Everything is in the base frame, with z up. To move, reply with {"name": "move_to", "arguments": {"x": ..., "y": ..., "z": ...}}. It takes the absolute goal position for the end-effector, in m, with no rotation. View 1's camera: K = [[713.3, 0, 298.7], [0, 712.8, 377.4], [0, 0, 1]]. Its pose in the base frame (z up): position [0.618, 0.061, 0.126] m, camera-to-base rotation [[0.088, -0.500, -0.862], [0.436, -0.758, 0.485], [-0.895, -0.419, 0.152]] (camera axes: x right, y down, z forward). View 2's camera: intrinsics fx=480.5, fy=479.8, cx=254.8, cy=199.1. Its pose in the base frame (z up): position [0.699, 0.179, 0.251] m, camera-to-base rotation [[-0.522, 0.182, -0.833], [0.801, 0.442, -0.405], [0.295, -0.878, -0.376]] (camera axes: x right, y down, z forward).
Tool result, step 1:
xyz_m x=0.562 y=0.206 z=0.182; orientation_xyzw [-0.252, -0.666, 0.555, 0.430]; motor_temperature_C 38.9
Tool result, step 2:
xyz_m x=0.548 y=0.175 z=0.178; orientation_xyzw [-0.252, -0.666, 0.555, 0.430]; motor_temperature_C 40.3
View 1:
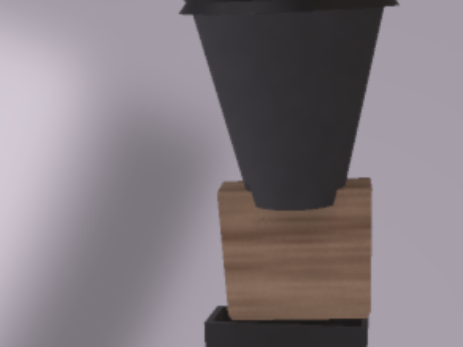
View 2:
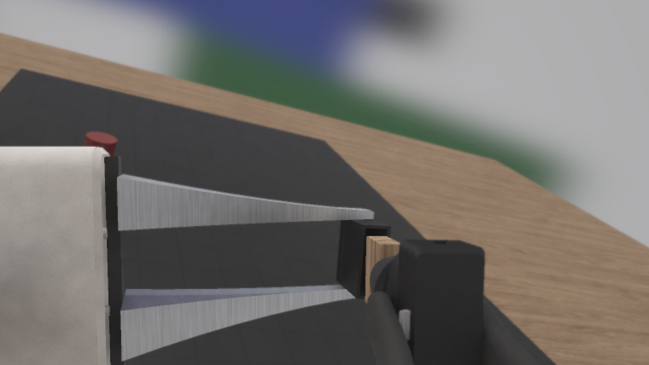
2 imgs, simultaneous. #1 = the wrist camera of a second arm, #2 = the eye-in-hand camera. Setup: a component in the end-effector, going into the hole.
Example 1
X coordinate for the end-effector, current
0.548
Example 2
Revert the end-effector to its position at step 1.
{"name": "move_to", "arguments": {"x": 0.562, "y": 0.206, "z": 0.182}}
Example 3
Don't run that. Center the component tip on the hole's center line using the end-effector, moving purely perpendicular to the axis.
{"name": "move_to", "arguments": {"x": 0.548, "y": 0.174, "z": 0.180}}
